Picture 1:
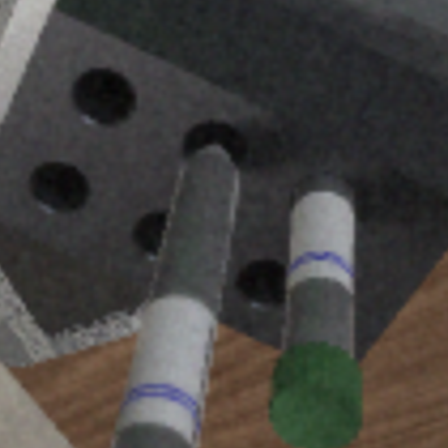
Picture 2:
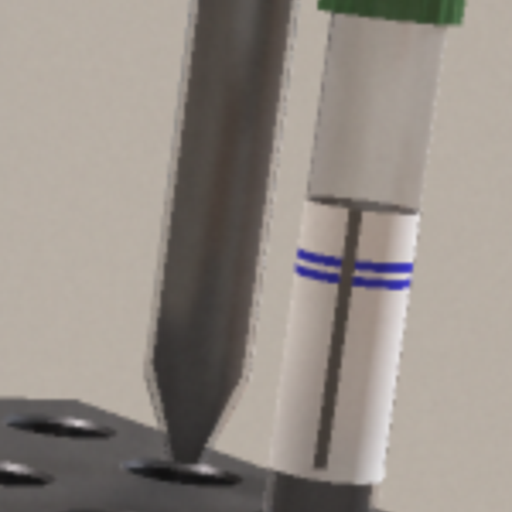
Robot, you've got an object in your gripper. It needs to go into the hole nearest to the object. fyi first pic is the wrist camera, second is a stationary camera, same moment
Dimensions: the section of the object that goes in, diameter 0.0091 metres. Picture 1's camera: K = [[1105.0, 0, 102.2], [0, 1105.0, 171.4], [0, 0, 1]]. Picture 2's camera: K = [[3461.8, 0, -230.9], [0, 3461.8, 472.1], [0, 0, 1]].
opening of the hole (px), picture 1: (214, 150)
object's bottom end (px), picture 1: (215, 150)
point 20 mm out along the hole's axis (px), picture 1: (199, 220)
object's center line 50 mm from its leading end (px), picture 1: (171, 360)
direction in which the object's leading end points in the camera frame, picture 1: [0.19, -0.52, 0.83]
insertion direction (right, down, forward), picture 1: [0.19, -0.52, 0.83]
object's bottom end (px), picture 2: (183, 471)
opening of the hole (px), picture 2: (181, 472)
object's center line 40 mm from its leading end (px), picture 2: (244, 4)
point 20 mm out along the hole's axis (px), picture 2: (211, 242)
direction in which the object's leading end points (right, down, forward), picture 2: [-0.10, 0.98, 0.19]
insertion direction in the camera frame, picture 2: [-0.11, 0.98, 0.19]
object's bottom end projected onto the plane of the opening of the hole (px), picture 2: (183, 473)
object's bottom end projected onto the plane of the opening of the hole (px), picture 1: (215, 149)
